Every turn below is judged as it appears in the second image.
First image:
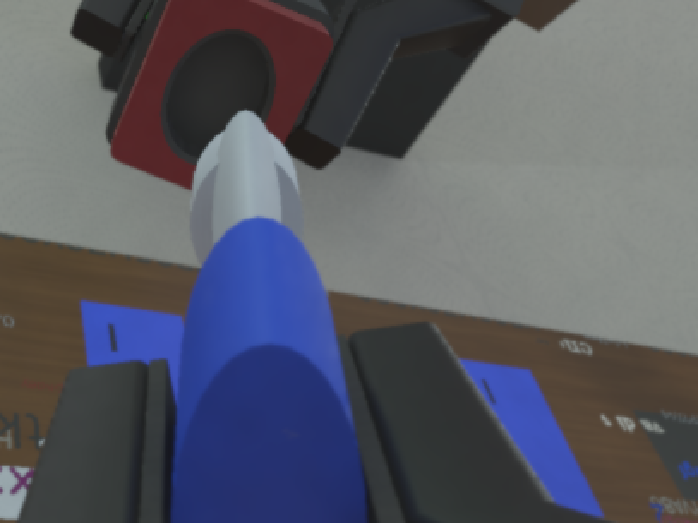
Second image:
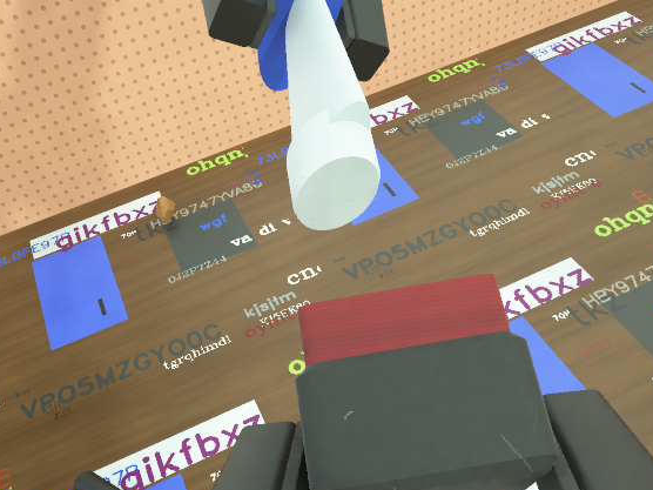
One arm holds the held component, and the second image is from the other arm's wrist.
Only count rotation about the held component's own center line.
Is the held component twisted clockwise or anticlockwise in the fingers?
anticlockwise
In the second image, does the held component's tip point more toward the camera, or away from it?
toward
